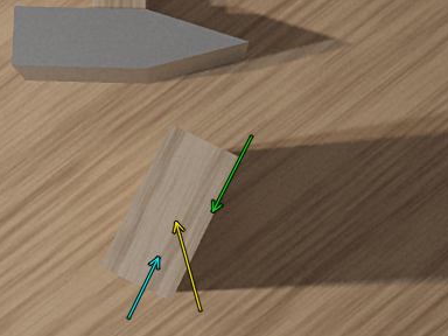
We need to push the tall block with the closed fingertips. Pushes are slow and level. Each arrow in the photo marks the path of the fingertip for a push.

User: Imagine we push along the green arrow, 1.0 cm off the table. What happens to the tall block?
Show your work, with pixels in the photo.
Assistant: The push goes from (251, 136) to (213, 211).
In the photo, it goes mostly down.
The center of mass is at (173, 218). Projected to the push's height, it's at (175, 222).
The push's line passes right of the center of mass.
Pushing down, right of the center of mass, turns it clockwise.
Answer: It slides, and turns clockwise by about 15° (seen from above).
